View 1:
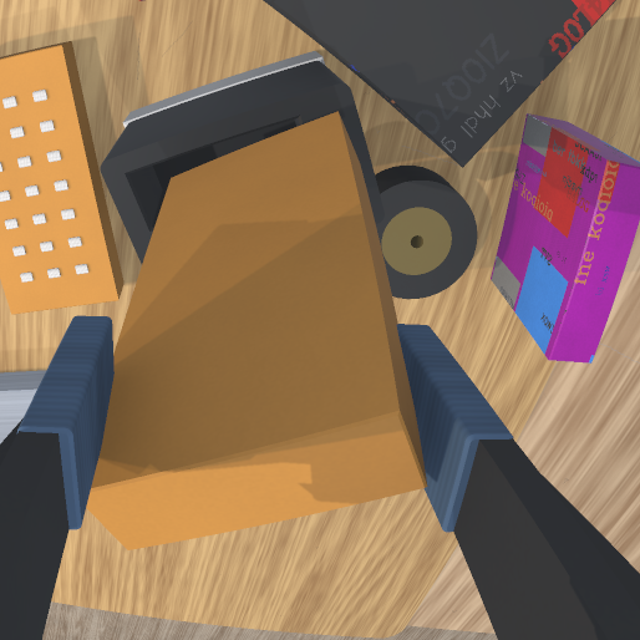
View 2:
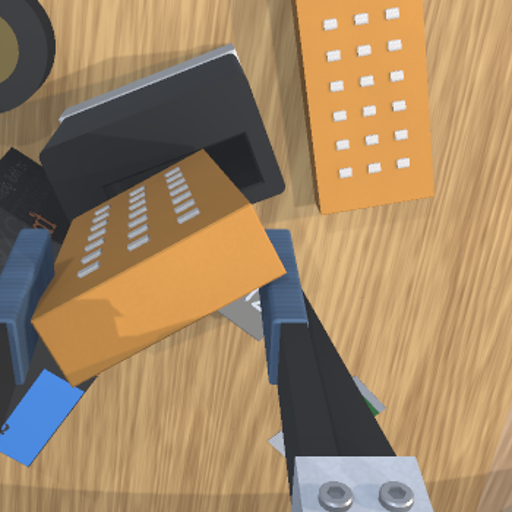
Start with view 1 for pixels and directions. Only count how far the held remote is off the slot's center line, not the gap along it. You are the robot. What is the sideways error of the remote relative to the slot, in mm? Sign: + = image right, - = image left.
+12 mm
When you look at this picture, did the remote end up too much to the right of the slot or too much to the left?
right
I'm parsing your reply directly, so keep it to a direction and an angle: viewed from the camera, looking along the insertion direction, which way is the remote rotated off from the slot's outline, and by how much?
counterclockwise 6.5°
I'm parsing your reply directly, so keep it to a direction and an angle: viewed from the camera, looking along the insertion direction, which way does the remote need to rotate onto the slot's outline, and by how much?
clockwise 6.5°
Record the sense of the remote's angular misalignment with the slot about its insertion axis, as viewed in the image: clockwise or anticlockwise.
anticlockwise
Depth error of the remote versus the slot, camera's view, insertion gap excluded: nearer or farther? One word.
nearer
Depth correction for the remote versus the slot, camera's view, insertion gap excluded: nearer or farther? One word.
farther
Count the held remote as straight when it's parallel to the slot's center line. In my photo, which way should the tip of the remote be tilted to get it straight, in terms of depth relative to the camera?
Away from the camera
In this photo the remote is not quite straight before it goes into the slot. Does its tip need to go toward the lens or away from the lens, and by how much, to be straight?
Away from the lens, 7.7°
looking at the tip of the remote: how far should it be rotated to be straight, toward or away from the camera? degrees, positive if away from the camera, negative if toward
+7.7°
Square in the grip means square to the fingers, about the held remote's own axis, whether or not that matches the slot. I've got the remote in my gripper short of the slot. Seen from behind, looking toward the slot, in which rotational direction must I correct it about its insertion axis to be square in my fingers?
Clockwise
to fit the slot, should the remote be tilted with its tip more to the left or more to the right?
left
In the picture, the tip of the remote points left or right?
right
